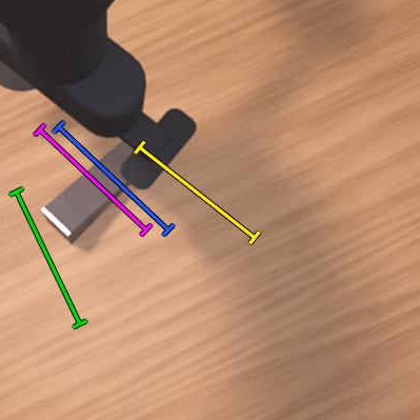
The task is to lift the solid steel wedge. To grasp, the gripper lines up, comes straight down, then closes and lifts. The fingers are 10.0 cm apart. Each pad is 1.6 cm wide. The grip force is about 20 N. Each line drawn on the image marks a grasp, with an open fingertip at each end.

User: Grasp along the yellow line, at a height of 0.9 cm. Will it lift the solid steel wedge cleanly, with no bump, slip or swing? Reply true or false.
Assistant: false
